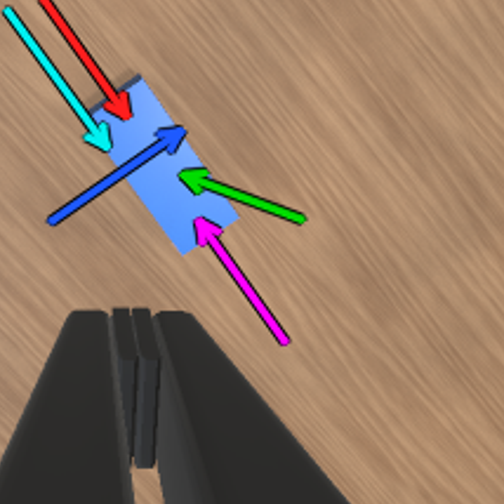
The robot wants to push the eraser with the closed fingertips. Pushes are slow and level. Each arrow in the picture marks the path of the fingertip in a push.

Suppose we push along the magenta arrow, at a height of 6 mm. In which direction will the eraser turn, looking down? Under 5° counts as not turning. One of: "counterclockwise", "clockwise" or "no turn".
no turn
